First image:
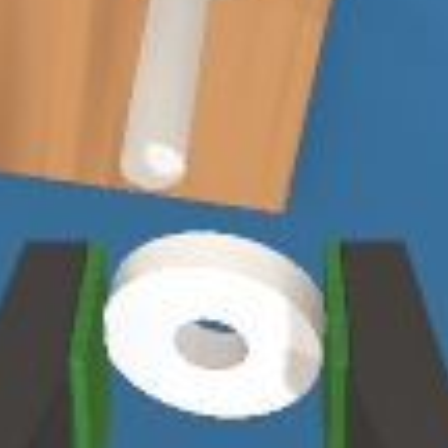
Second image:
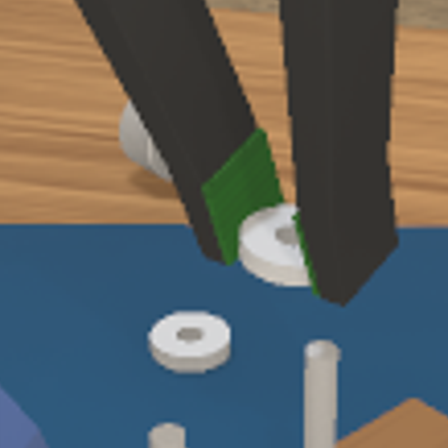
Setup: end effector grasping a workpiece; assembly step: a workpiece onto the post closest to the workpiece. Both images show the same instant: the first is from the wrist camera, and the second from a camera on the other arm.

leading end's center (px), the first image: (219, 307)
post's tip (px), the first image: (152, 166)
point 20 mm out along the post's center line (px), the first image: (126, 320)
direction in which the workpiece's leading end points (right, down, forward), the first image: [0.16, -0.64, 0.75]
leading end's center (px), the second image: (291, 255)
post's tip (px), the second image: (321, 350)
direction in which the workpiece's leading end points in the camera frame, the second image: [-0.07, 0.76, 0.65]
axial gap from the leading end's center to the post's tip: 17.5 mm
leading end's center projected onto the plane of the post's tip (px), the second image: (290, 334)
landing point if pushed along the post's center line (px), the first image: (234, 173)
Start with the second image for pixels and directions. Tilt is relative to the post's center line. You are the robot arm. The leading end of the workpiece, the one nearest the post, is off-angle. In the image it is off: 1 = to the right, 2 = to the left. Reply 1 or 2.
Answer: 2
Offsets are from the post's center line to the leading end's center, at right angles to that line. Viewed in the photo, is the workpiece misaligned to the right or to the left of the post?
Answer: Left
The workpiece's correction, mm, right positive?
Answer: 6.2 mm
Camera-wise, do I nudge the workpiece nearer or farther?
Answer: nearer
